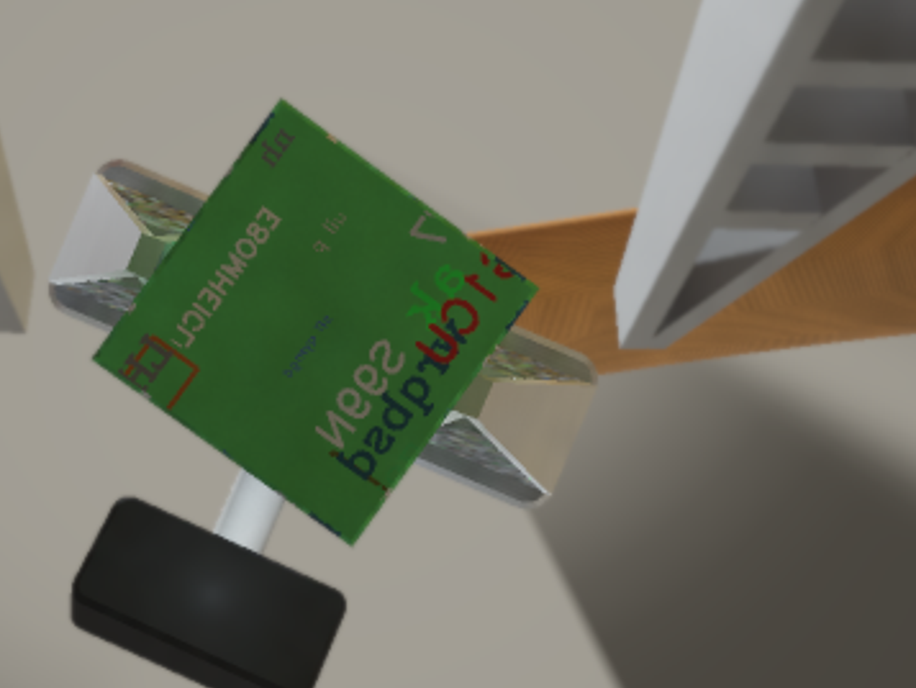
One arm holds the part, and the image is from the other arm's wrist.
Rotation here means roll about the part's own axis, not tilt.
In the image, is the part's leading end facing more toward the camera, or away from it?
toward

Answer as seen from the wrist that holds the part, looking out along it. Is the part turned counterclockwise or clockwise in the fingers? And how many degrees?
13° counterclockwise

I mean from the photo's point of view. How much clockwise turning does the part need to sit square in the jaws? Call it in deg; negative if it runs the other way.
-13

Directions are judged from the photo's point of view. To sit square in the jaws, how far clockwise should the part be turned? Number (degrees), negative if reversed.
-13

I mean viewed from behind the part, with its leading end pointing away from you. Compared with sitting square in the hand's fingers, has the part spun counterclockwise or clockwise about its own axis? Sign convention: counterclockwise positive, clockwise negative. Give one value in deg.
13
